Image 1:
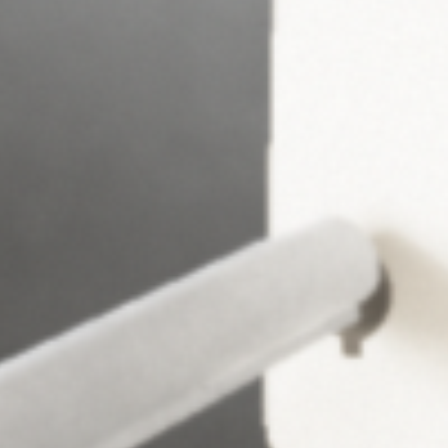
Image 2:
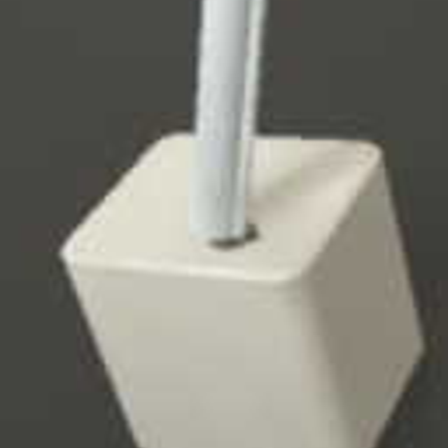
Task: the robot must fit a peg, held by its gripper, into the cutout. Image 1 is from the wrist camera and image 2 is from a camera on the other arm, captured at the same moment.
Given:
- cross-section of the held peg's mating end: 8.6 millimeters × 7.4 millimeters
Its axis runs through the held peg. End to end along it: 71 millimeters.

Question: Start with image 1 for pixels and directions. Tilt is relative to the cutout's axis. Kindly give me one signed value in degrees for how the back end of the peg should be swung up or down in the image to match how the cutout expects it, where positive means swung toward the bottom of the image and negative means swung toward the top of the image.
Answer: -17°
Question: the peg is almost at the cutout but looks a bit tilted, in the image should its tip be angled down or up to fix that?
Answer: its tip should be angled down.
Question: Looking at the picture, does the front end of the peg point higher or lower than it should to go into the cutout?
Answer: higher
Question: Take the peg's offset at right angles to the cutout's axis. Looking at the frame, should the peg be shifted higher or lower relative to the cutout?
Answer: Lower
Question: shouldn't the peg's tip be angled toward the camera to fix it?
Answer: yes
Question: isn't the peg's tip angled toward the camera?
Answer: no
